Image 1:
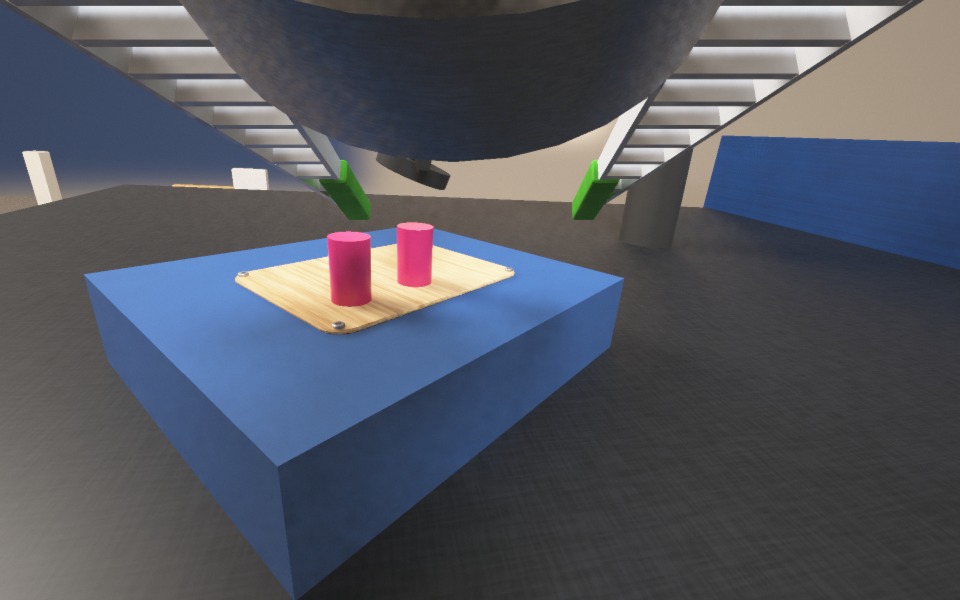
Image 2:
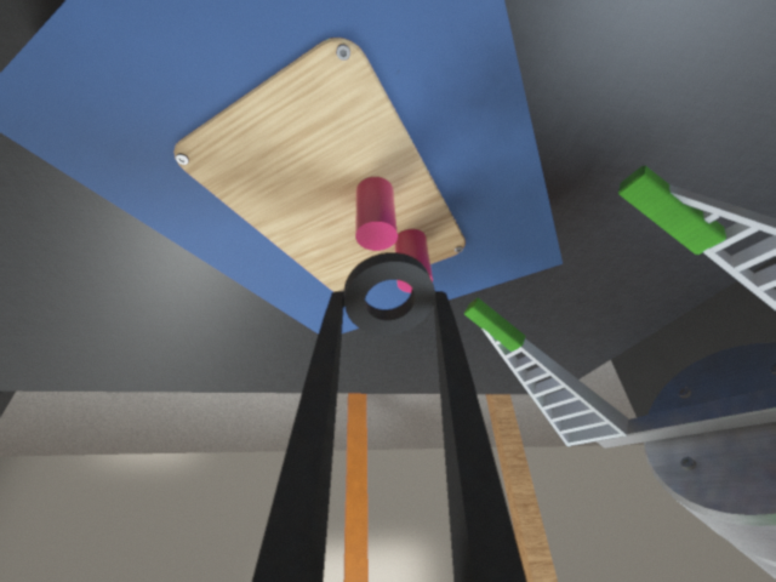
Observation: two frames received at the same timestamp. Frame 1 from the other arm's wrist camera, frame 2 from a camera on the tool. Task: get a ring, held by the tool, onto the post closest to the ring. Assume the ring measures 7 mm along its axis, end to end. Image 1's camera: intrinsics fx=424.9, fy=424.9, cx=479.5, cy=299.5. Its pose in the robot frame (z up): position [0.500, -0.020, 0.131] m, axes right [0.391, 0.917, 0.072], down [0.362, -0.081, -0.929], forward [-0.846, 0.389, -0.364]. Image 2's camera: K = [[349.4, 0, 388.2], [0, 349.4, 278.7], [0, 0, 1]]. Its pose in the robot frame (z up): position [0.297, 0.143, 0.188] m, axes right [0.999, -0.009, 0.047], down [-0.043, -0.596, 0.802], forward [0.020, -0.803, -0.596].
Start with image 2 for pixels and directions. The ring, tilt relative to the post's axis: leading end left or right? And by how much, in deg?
6 degrees left
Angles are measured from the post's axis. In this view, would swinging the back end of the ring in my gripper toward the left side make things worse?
No
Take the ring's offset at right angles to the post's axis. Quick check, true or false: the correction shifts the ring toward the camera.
True
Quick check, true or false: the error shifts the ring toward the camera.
False
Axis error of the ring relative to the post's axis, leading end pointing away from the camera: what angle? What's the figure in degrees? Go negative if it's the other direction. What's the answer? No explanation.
19
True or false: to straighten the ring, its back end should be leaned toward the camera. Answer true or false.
false
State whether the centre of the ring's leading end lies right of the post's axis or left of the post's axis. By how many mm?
3.5 mm right
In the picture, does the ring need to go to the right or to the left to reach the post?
It needs to go to the left.
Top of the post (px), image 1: (415, 226)
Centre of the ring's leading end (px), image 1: (411, 174)
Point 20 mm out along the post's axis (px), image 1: (416, 184)
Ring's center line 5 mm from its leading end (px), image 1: (414, 164)
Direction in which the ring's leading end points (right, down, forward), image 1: [-0.41, 0.86, 0.31]
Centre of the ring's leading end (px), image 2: (387, 289)
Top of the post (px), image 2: (376, 237)
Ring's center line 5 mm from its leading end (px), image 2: (389, 297)
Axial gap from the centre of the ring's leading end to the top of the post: 25.0 mm
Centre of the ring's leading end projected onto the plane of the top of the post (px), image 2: (385, 242)
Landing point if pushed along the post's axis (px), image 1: (410, 227)
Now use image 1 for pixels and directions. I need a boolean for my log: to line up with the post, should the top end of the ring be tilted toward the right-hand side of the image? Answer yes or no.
no
